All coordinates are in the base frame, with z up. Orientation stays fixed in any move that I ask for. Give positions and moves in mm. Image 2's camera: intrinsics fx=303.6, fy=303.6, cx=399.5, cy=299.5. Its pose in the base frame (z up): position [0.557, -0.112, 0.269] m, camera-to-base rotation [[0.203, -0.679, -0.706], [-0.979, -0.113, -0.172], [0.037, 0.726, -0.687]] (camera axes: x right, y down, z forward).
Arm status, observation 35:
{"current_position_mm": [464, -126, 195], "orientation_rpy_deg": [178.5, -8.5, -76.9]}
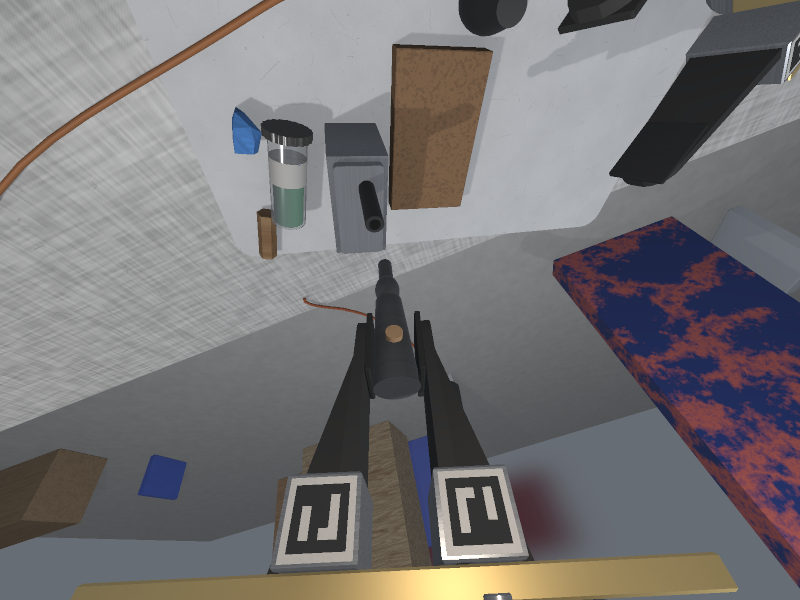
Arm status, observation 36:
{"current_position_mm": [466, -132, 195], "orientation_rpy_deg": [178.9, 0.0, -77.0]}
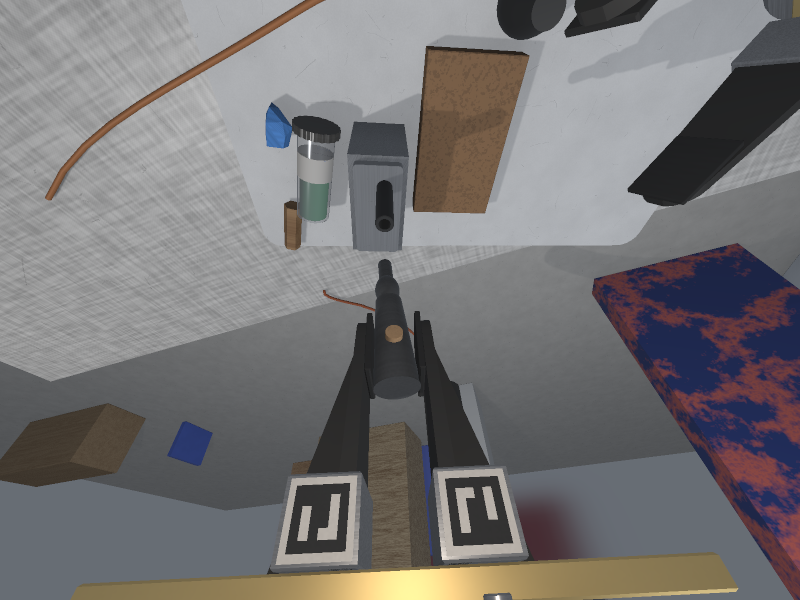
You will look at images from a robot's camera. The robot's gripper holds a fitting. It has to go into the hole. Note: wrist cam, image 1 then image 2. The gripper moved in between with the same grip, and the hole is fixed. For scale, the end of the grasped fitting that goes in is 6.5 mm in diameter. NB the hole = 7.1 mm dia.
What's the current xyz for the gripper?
[466, -132, 195]
